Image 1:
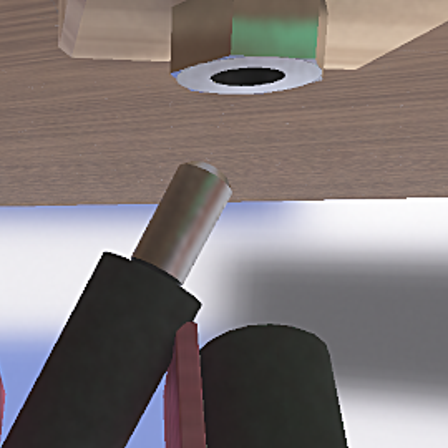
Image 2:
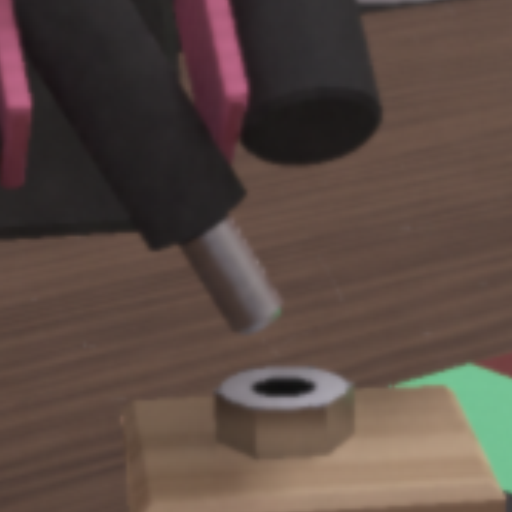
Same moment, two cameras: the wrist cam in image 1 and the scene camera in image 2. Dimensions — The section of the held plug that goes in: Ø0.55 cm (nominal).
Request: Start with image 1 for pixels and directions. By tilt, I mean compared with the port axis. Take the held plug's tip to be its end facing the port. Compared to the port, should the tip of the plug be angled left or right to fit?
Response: Left.

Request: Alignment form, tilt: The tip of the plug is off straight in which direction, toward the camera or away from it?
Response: The tip is off straight by 14° away from the camera.

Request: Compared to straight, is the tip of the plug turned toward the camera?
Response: No

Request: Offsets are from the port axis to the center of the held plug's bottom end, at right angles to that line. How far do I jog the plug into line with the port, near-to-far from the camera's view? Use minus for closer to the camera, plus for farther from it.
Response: -2.4 mm

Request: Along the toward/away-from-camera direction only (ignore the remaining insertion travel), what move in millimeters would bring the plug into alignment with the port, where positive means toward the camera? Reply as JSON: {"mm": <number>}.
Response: {"mm": 2.4}

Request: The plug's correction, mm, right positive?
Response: 2.9 mm

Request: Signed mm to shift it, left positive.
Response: -2.9 mm
